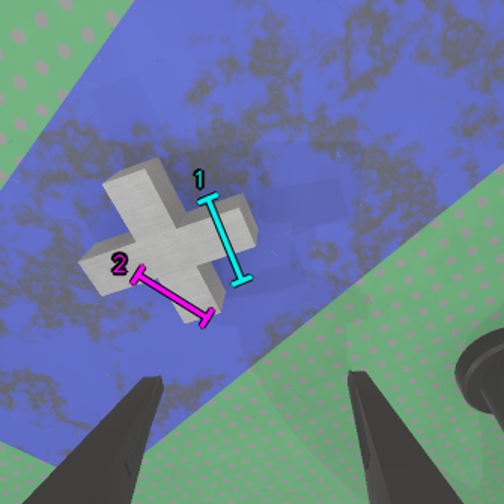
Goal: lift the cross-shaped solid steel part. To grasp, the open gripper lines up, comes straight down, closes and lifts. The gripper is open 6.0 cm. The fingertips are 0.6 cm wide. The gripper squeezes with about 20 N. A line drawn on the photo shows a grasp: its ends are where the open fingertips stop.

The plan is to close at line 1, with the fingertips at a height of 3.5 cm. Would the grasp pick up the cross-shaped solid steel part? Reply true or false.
false
